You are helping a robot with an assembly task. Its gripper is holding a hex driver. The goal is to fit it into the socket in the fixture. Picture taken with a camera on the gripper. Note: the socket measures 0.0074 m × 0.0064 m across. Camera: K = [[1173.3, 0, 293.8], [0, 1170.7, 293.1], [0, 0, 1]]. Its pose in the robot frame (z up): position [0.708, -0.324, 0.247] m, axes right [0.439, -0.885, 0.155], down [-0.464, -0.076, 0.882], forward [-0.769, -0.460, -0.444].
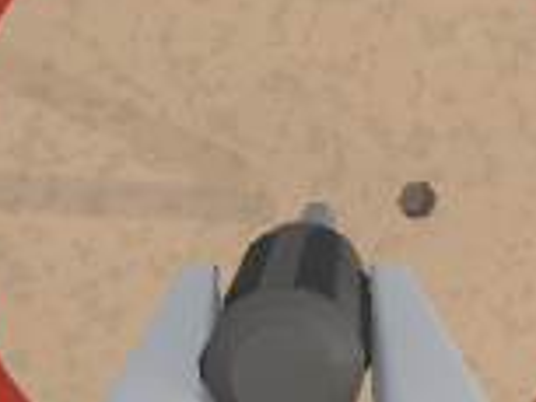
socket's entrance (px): (417, 200)
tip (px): (318, 218)
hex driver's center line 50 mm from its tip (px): (303, 283)
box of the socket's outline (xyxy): [398, 182, 435, 218]
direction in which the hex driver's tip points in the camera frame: [0.06, -0.24, 0.97]
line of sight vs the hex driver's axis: 10.3°
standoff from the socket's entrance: 7 mm
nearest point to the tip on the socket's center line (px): (424, 206)
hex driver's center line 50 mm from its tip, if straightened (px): (365, 285)
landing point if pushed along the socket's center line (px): (313, 211)
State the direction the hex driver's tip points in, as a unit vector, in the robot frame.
[-0.61, -0.48, -0.63]
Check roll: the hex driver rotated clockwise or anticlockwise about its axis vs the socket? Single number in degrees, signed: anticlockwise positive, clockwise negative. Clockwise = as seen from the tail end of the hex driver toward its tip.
-6.7
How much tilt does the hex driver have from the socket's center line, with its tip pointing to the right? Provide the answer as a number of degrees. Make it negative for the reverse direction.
+9.5
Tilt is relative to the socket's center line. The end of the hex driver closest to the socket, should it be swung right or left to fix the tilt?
It should be swung left.
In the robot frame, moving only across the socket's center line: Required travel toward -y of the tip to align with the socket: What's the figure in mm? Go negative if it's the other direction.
+17
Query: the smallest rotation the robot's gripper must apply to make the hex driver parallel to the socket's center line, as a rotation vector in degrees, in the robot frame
[6, 1, -7]
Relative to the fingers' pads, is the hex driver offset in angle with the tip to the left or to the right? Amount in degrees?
right, 3.4°
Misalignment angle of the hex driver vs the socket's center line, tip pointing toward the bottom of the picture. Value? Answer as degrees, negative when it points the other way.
+0.3
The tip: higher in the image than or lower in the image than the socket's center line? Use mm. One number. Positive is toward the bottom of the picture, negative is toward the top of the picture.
+2
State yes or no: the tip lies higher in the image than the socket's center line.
no
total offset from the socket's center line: 19 mm
